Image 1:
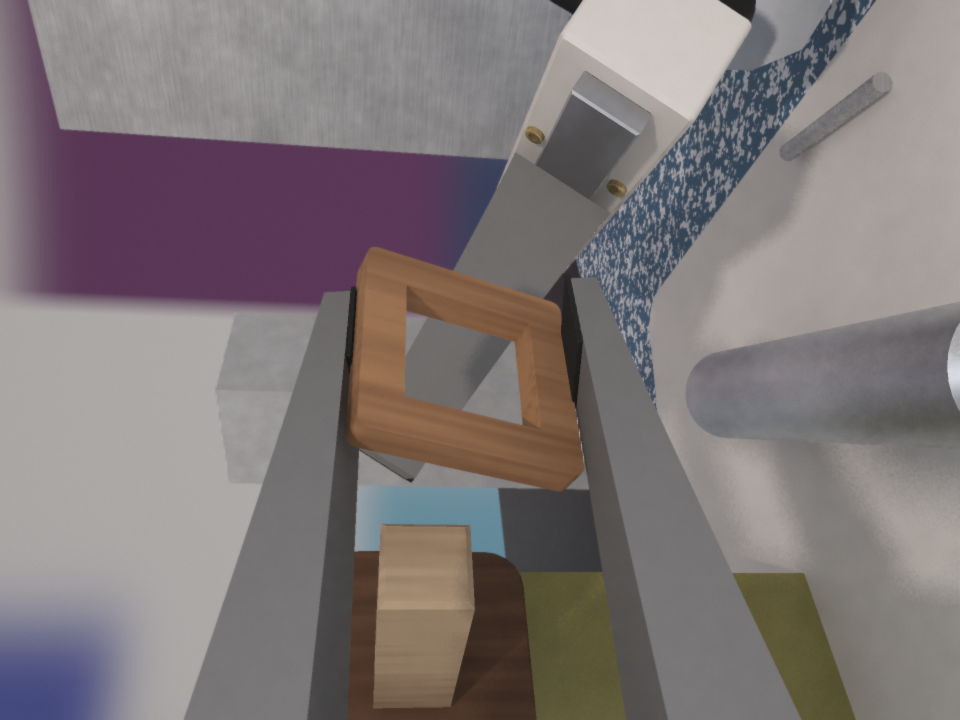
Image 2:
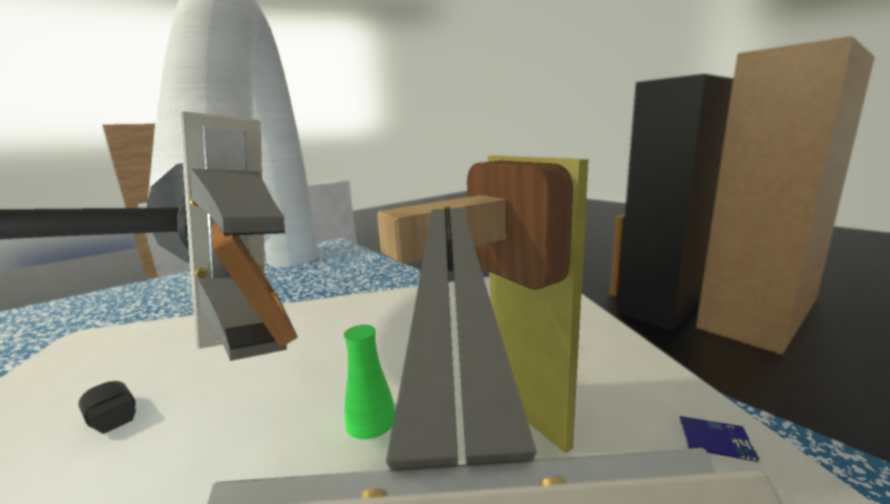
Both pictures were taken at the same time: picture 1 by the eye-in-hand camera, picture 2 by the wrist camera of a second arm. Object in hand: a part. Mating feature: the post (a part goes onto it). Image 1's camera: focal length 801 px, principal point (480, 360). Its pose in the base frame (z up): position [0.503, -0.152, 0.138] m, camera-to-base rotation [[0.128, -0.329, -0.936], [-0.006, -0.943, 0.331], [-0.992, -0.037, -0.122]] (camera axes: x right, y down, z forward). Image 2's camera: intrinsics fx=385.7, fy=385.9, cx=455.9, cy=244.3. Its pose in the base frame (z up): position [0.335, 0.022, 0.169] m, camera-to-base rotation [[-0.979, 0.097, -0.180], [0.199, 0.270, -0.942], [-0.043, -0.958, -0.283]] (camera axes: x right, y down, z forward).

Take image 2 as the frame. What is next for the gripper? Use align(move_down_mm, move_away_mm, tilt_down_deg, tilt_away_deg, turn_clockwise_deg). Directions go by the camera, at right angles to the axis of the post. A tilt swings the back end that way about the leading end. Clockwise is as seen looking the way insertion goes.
align(-4.2, 6.9, -18, -8, 0)
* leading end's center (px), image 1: (458, 376)
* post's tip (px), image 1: (426, 562)
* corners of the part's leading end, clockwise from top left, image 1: (357, 266), (544, 323), (567, 494), (343, 446)
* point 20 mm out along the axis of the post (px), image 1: (433, 510)
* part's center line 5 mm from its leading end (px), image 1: (470, 358)
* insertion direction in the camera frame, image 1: [-0.12, 0.67, 0.74]
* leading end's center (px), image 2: (261, 274)
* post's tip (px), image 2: (387, 237)
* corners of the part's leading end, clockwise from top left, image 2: (226, 217), (280, 299), (299, 339), (233, 239)
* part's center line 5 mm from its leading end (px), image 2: (246, 282)
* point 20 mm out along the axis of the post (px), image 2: (340, 246)
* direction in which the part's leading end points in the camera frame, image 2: [0.79, -0.49, 0.38]
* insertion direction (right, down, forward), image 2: [0.83, -0.19, 0.53]
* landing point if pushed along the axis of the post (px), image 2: (395, 245)
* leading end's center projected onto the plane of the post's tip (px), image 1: (435, 529)
